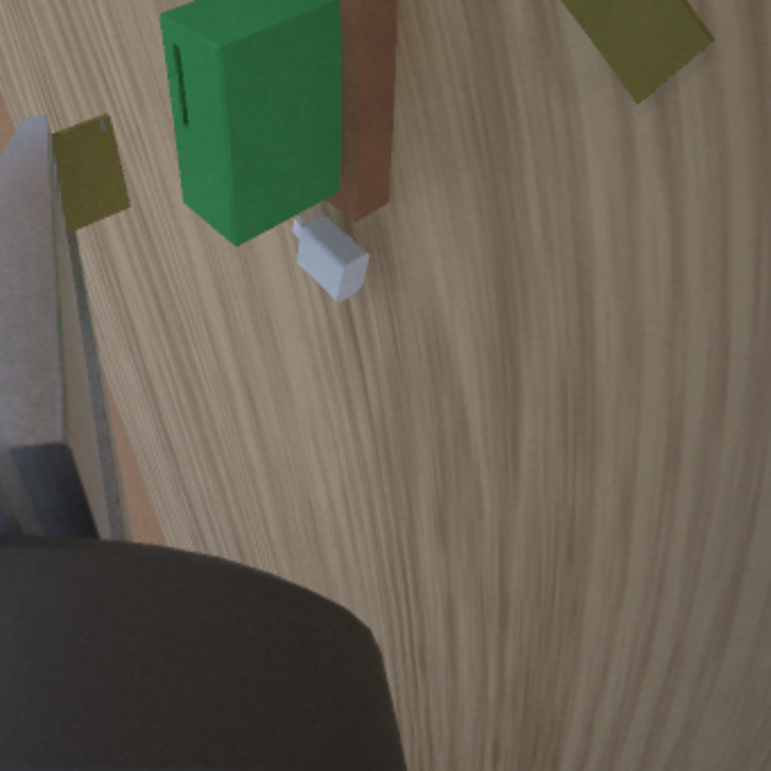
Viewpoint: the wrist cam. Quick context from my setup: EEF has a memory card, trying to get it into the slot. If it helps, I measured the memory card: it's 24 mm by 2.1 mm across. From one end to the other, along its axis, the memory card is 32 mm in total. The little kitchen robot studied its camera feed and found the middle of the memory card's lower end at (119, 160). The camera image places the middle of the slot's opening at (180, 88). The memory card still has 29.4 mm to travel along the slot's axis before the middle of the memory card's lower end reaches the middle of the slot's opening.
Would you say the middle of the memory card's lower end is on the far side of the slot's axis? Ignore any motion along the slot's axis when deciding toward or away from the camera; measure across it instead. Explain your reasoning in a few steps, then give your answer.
Leading end at (119, 160), slot at (180, 88)
Gap along the axis ≈ 29.4 mm
Pushed straight in, it lands at (220, 115)
Its miss has a component of 26.0 px to the near side
Scale that way ≈ 1.79 px/mm
Offset = 26.0 / 1.79 = 14.5 mm
Answer: no
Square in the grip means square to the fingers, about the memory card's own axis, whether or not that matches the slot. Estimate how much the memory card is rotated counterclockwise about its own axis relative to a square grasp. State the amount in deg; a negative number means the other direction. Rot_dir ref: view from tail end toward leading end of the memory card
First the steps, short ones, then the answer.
Across its leading end, its midline runs from (108, 113) to (129, 205)
Square in the fingers, that would run from (110, 115) to (127, 203)
So it's rolled about 6° counterclockwise
Answer: 6
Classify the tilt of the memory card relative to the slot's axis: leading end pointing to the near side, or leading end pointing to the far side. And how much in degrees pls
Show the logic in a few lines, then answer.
If it were straight, the memory card would be seen about 70° from end-on
It's seen about 71° from end-on
Its tail end leans 71 - 70 = 1° to the far side, so its leading end points to the near side
Answer: near side, 1°
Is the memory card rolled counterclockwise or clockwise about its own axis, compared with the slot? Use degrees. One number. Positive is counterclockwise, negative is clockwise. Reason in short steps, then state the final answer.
Across its leading end, its midline runs from (108, 113) to (129, 205)
Matched to the slot, that would run from (112, 116) to (125, 201)
So it's rolled about 10° counterclockwise
Answer: 10
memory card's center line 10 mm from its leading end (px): (81, 176)
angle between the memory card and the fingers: 66°
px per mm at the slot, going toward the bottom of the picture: 3.8
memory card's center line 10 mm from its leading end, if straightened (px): (81, 177)
